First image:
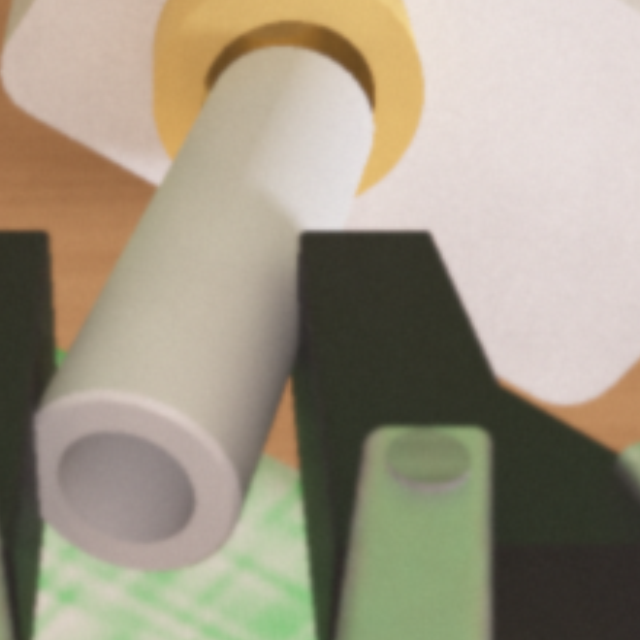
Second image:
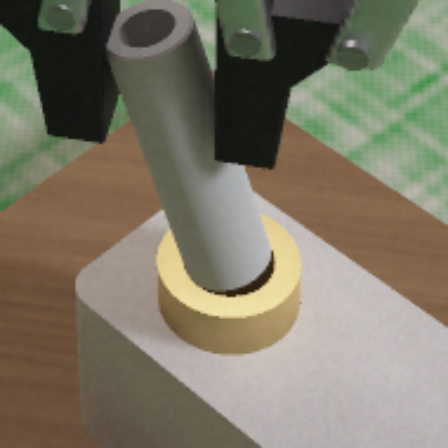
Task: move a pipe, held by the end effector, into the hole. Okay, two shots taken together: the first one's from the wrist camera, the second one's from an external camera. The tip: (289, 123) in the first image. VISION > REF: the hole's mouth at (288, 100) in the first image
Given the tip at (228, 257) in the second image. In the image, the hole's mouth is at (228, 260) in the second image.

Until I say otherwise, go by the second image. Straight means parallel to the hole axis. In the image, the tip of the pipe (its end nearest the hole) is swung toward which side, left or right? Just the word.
right
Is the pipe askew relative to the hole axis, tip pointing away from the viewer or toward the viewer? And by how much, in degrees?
3° toward
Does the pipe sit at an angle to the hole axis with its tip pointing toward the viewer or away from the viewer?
Toward
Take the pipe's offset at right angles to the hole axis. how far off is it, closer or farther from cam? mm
closer, 1.1 mm
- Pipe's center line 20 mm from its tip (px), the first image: (234, 246)
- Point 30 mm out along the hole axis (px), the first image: (312, 301)
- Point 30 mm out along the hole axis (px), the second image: (230, 126)
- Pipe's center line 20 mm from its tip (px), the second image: (196, 166)
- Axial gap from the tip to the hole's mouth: 2.0 mm
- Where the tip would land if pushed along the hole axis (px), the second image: (228, 265)
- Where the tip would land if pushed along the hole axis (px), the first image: (288, 112)
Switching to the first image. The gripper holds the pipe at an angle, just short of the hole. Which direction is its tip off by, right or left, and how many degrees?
Right, 15 degrees
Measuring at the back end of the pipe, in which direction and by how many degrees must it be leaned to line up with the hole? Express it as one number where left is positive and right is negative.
-15°
